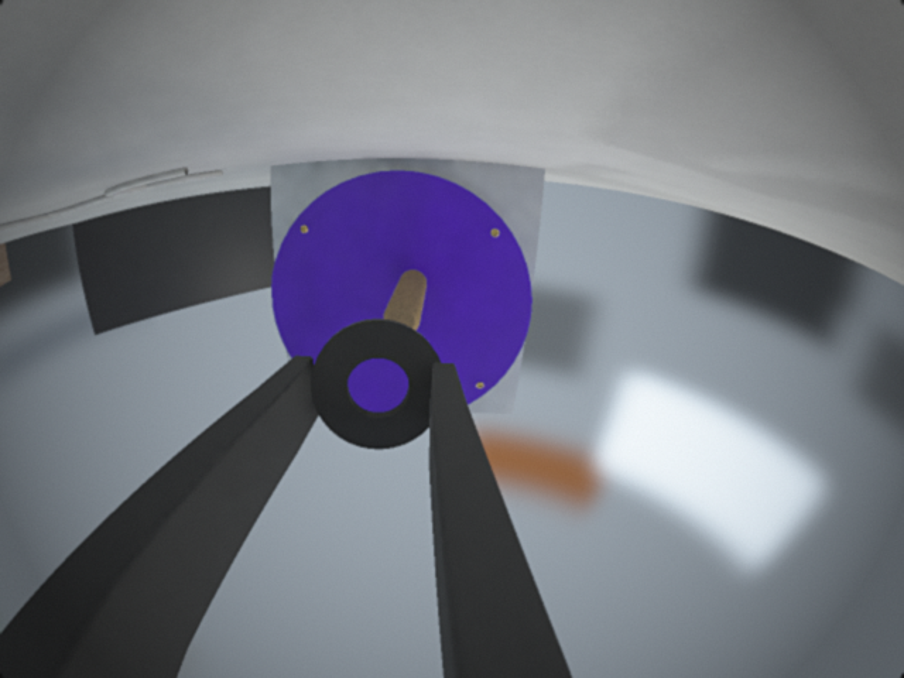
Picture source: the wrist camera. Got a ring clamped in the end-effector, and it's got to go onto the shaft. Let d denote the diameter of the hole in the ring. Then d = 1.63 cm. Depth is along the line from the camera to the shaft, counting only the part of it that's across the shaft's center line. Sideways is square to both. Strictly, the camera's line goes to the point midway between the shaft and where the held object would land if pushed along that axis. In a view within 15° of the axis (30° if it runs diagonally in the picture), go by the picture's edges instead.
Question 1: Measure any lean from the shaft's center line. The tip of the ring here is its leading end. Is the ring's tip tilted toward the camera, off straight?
No.
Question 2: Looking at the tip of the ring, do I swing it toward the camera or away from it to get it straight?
Toward
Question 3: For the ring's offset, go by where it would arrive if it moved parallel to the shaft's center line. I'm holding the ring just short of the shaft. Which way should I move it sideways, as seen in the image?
Right.
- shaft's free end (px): [400, 320]
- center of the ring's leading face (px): [378, 384]
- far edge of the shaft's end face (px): [397, 332]
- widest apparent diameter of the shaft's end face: 27 px
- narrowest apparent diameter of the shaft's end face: 25 px
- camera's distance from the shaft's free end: 13.8 cm
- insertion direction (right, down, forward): [-0.02, -0.42, 0.91]
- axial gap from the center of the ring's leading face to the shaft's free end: 48 mm
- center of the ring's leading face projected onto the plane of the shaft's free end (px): [399, 318]
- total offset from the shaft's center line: 1 mm
